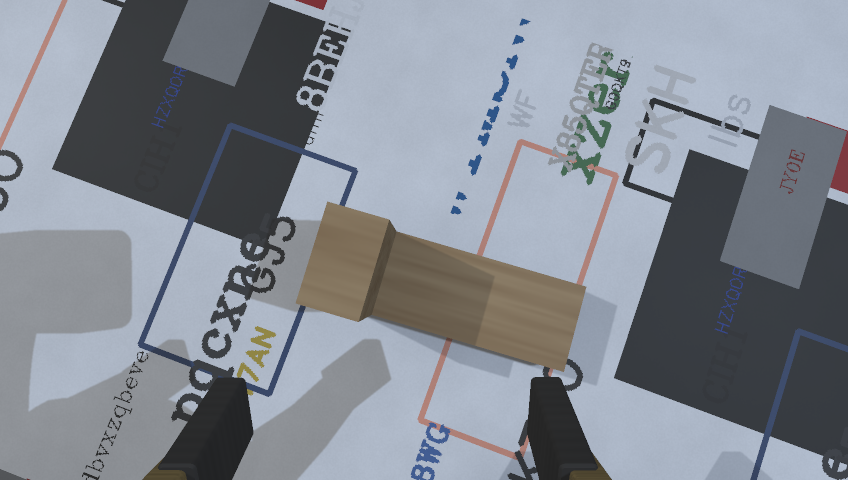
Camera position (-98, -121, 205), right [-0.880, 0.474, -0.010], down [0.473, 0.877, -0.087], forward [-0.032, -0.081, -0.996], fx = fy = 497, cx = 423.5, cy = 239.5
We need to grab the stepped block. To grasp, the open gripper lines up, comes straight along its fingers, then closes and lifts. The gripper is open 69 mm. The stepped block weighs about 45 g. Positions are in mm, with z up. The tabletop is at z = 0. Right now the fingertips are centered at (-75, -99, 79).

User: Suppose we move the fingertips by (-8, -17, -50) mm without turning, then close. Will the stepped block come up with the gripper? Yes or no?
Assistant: Yes

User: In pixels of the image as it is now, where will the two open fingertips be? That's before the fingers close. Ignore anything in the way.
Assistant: (298, 316) and (495, 315)

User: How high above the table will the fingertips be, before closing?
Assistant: 29 mm

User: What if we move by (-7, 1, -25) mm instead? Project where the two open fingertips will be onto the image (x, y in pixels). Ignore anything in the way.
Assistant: (304, 377) and (535, 377)

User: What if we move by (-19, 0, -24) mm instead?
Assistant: (336, 355) and (568, 354)

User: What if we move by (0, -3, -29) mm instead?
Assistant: (280, 373) and (504, 373)

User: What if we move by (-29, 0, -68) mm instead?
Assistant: (379, 327) and (557, 326)
